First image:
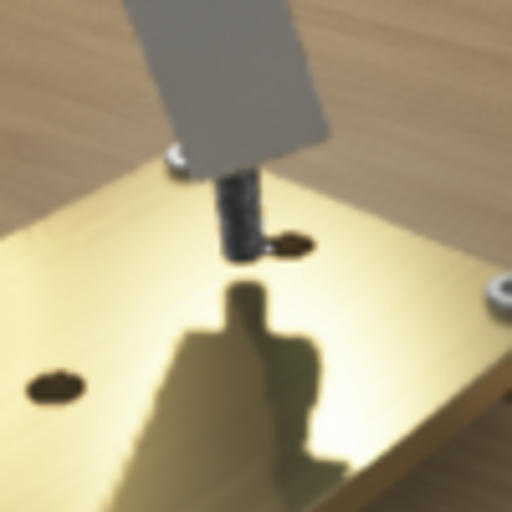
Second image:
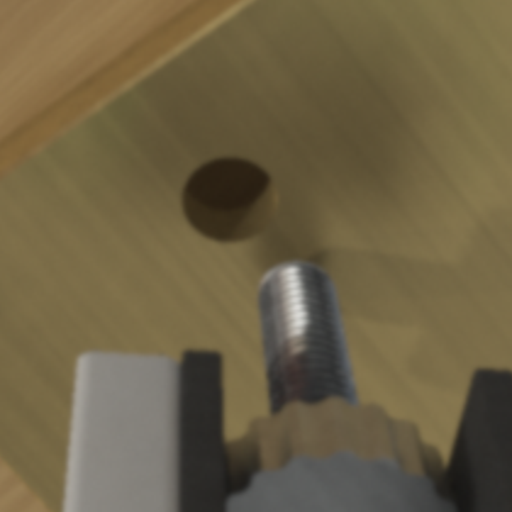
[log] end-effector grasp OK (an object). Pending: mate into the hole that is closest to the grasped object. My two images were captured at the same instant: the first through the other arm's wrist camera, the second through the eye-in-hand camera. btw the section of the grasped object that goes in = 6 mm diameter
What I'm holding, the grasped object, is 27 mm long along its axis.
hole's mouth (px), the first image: [288, 246]
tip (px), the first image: [244, 255]
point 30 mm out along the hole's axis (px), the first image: [278, 29]
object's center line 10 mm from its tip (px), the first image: [236, 184]
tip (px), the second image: [296, 292]
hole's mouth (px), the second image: [229, 200]
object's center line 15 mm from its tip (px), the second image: [316, 420]
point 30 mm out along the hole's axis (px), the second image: [253, 448]
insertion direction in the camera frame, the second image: [0.07, -0.36, 0.93]
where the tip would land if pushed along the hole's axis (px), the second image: [293, 274]
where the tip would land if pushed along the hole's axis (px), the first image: [245, 274]
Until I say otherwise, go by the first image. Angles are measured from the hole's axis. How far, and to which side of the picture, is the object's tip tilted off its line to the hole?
2° to the right
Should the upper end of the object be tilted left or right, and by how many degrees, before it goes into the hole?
Right, 2 degrees
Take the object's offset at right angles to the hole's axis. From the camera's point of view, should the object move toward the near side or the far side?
Toward the far side.
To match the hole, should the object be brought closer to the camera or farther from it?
Farther
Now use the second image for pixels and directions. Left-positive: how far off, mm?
-4.0 mm
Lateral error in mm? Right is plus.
4.0 mm
